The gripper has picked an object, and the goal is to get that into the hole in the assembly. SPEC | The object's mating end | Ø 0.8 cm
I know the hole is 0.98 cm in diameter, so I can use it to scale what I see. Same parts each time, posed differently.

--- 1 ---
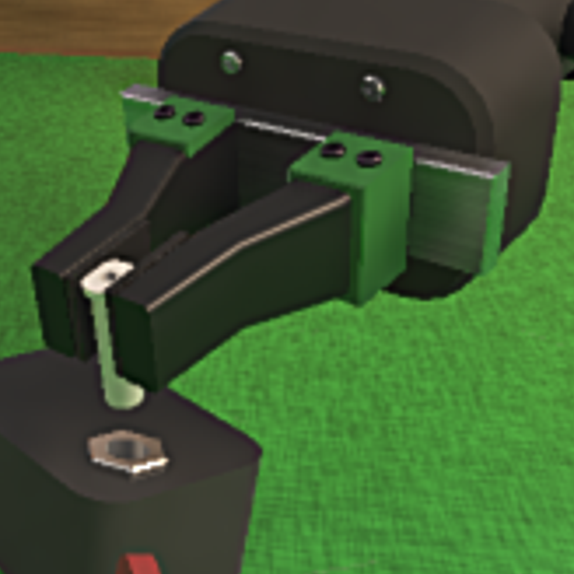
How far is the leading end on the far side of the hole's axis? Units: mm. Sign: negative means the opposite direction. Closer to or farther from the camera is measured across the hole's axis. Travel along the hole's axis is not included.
-2.4

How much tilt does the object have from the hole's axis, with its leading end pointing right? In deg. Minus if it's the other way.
10

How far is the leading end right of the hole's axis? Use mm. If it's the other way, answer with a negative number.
-1.8

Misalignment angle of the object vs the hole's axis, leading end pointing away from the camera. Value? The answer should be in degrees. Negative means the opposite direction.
14

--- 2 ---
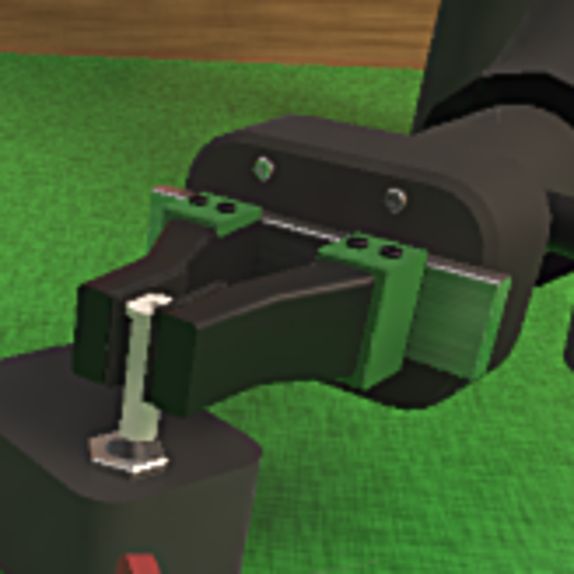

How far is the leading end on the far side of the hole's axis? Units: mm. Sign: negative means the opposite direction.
3.0

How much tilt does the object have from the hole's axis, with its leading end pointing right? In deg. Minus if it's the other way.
0

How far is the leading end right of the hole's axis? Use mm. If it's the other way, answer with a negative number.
2.1

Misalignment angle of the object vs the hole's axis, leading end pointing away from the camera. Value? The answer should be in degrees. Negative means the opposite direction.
0

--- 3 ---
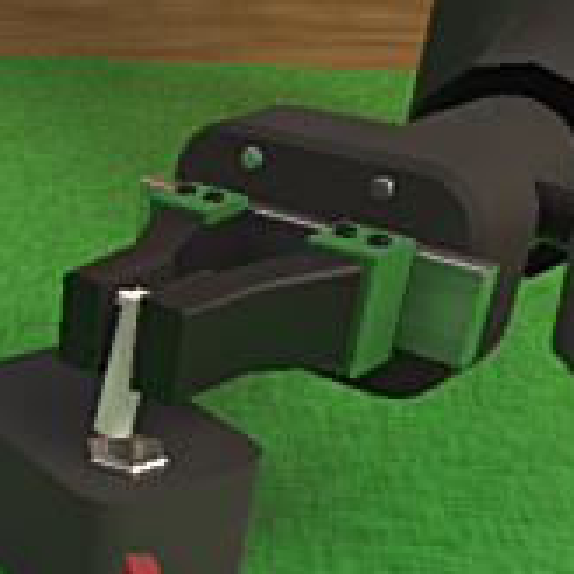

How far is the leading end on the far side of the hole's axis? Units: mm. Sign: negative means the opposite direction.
0.1

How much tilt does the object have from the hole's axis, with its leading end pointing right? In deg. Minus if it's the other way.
-7

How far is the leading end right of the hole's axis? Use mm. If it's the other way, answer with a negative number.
-3.6

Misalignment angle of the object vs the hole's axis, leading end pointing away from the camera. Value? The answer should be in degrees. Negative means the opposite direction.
-9

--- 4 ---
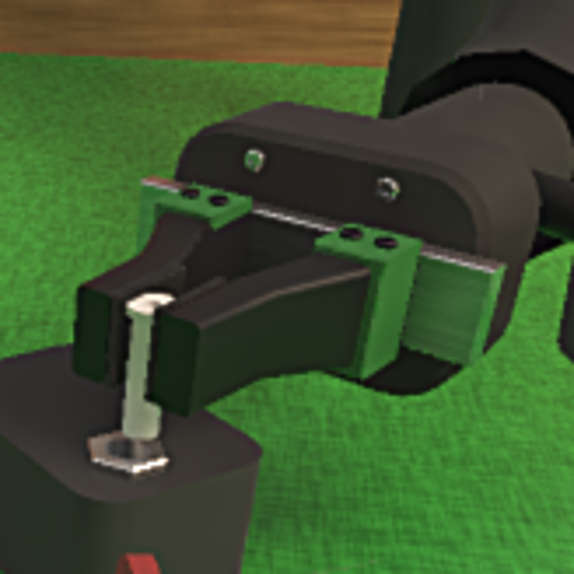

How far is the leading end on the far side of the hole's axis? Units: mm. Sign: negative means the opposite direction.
4.0

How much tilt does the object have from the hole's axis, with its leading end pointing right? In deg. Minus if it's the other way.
1

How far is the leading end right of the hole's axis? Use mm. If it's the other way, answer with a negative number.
2.5

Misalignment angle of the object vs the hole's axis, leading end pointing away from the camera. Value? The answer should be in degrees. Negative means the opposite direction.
2

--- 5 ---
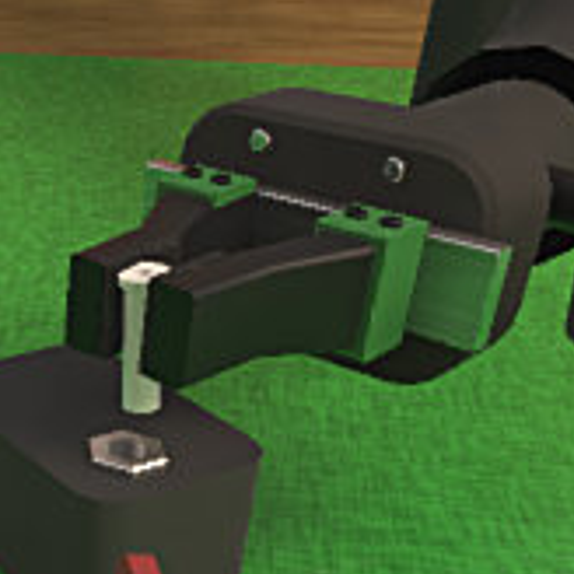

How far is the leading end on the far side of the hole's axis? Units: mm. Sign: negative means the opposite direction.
2.3

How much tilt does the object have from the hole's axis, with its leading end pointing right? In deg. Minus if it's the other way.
4

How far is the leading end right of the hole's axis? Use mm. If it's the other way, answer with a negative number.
1.9

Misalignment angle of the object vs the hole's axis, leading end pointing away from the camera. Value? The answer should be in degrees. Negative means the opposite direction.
2

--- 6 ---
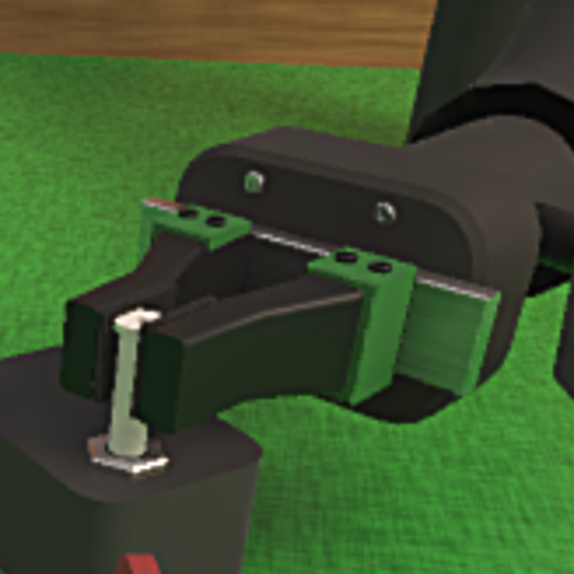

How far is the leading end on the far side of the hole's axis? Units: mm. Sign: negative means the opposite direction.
0.0

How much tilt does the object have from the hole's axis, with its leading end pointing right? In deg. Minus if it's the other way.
0

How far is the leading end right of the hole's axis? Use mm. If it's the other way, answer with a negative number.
0.0

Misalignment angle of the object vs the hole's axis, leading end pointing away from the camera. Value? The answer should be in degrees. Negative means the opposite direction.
0

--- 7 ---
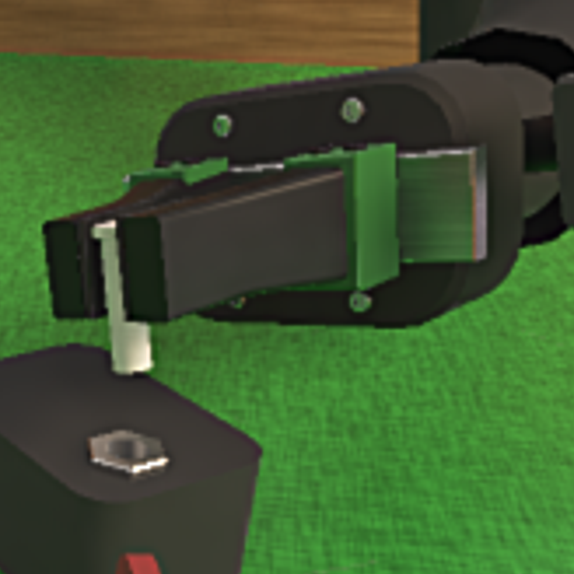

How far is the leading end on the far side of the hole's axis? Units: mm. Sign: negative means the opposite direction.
0.4

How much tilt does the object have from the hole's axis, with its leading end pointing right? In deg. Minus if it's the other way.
11

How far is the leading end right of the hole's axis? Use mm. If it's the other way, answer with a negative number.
-0.7

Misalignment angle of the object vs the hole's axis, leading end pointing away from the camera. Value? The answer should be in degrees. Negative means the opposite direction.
-11

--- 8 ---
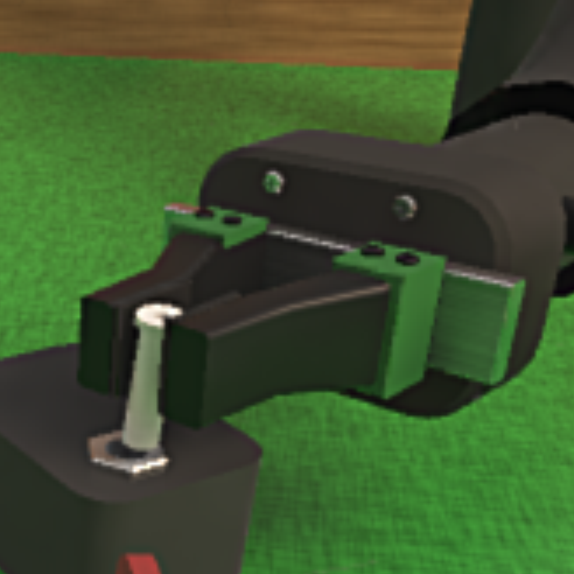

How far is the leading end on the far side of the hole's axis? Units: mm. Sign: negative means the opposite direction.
3.8

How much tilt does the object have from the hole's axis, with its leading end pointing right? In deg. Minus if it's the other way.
-3

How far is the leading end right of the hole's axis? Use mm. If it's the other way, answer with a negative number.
2.7

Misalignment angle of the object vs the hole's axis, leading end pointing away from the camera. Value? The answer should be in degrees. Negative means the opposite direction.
2
